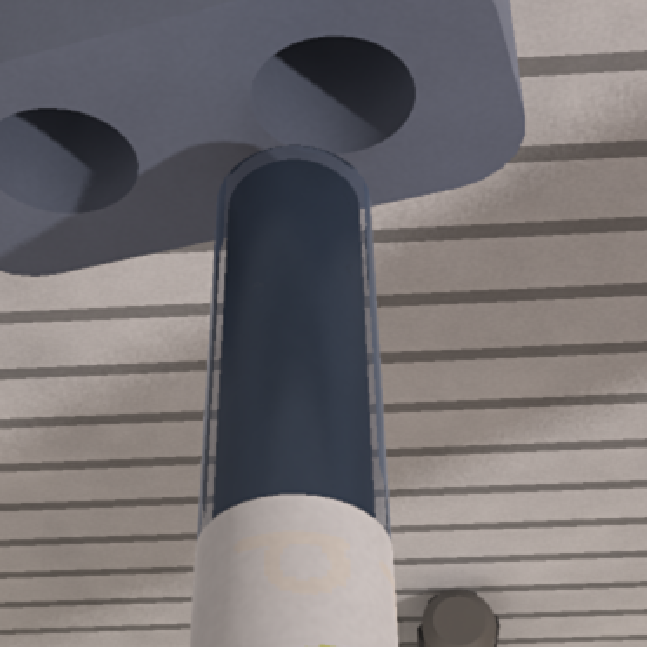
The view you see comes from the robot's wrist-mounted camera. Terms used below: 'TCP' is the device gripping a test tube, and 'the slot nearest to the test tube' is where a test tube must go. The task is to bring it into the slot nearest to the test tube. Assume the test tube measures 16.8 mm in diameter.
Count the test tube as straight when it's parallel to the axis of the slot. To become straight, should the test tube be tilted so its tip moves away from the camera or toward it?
It should be tilted so its tip moves toward the camera.
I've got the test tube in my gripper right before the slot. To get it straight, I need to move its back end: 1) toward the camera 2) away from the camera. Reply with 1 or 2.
2
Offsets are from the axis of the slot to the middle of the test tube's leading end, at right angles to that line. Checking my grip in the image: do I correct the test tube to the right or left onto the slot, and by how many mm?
Right, 4 mm
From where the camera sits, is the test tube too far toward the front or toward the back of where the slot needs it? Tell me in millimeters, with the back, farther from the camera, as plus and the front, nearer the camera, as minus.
+7 mm
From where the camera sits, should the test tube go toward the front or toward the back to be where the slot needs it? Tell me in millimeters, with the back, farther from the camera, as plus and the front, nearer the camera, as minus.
-7 mm
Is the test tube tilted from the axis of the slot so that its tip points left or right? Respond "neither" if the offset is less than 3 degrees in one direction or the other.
neither
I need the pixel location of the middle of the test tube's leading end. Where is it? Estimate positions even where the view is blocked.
(293, 201)
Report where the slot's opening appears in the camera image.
(332, 98)
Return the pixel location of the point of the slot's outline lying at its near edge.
(332, 35)
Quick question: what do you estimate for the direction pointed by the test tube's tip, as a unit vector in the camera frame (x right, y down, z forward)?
[0.00, -0.74, 0.68]
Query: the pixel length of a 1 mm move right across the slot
9.2
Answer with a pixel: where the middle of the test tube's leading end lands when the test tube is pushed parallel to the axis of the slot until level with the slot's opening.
(293, 144)
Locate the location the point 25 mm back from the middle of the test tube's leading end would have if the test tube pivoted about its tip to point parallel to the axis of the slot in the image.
(295, 395)
